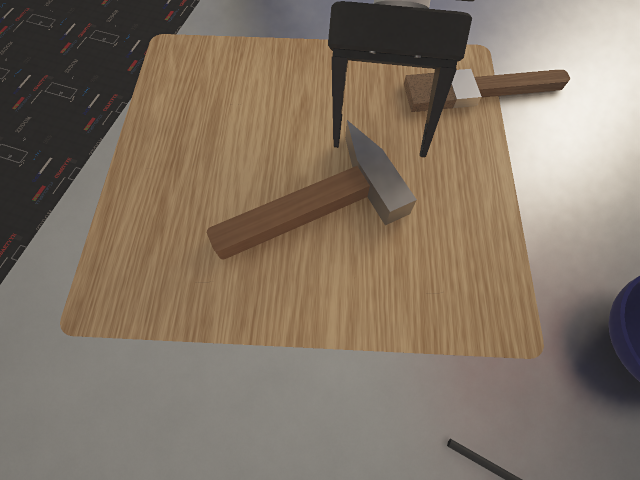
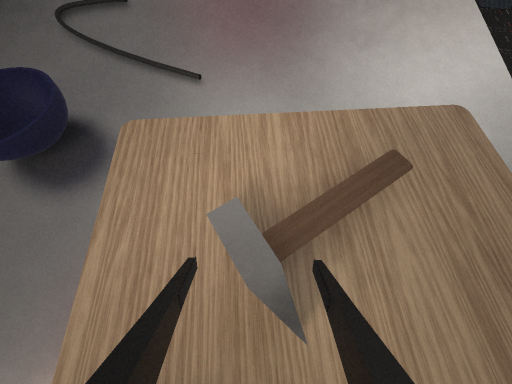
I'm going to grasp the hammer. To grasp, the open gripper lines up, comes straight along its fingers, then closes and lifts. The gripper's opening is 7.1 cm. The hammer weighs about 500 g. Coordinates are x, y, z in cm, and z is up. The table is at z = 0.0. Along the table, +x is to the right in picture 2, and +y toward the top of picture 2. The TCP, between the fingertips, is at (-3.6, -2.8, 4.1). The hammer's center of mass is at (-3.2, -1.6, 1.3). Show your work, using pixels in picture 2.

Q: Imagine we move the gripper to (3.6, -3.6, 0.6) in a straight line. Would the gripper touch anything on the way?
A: Path of the gripper's tip: (254, 263) to (349, 278)
Height above the table: 4.1 cm to 0.6 cm
After 2.8 cm, a finger hits the hammer at (238, 271).
Answer: Yes.
